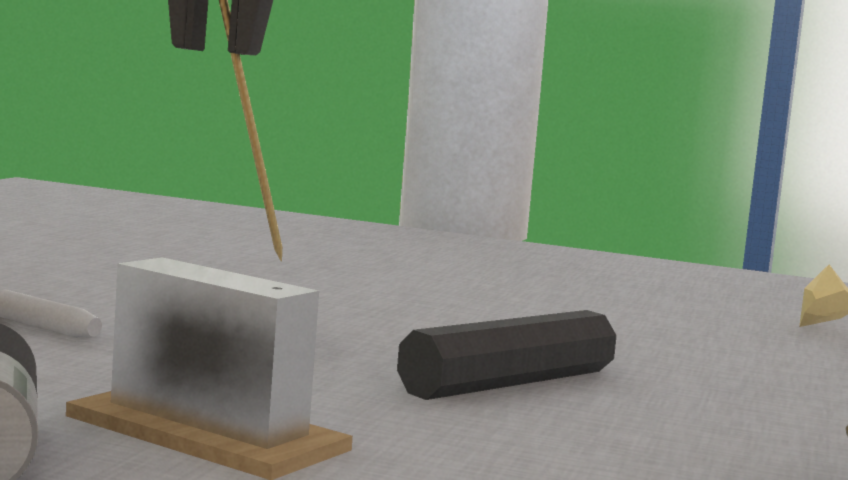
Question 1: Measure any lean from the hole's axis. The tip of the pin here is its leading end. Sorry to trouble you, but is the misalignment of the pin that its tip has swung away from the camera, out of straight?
No
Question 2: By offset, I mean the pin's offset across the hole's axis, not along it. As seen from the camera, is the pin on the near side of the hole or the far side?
far
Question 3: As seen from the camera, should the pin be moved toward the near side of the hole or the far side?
near
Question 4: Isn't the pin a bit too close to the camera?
No
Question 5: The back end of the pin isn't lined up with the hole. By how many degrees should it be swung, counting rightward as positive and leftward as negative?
+16°
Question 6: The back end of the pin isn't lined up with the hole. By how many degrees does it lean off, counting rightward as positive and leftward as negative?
-16°
